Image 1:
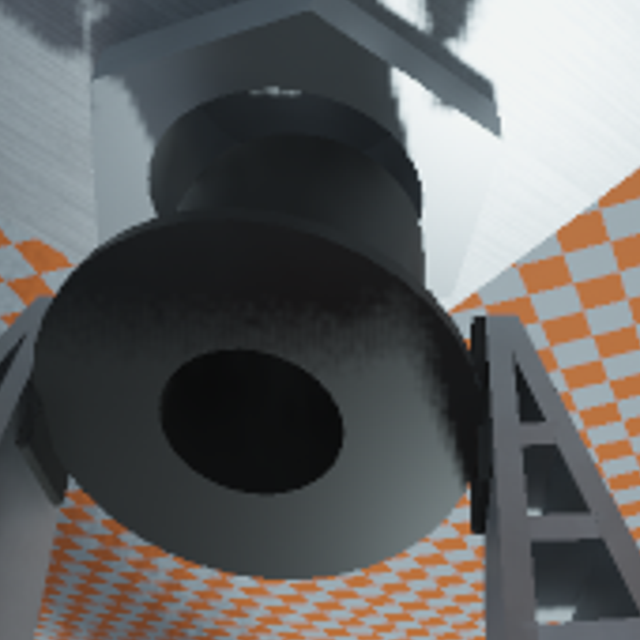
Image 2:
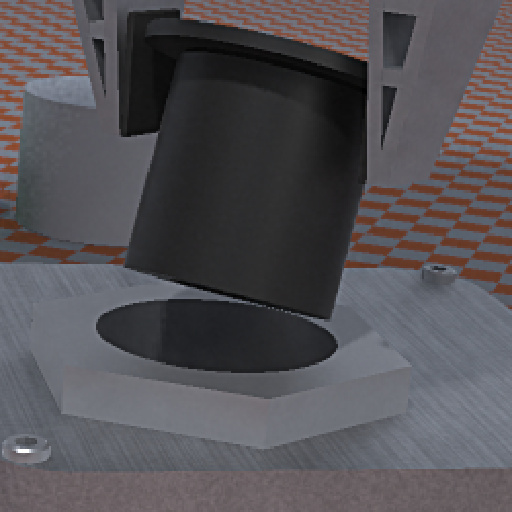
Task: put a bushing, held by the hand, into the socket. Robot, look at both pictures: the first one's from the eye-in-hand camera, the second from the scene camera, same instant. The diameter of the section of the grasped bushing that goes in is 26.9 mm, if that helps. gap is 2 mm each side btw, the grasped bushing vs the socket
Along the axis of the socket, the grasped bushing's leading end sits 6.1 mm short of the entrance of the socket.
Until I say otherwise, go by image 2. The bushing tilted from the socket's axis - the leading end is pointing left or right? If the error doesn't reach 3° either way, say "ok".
Left
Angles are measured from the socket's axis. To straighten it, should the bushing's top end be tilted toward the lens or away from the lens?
Toward the lens, 17 degrees.
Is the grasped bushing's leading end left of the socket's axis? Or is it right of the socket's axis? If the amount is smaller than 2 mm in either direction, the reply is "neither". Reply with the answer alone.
neither
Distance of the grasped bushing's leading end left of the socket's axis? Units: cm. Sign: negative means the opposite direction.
-0.08
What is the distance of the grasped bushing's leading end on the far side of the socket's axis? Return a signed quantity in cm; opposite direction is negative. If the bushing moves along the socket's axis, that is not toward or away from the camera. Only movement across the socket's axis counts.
-0.25
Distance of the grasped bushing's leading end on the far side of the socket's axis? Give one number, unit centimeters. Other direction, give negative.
-0.25
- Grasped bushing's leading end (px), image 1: (299, 250)
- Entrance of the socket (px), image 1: (284, 200)
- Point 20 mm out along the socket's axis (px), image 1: (264, 343)
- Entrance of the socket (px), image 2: (216, 333)
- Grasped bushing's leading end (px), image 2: (226, 293)
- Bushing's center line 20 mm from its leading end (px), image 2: (266, 140)
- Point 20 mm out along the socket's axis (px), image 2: (229, 181)
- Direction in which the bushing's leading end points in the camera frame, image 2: [-0.25, 0.97, -0.06]
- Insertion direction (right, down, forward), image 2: [-0.08, 0.97, 0.23]
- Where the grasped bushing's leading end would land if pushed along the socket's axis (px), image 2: (222, 340)
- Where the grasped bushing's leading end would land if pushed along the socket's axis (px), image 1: (303, 211)
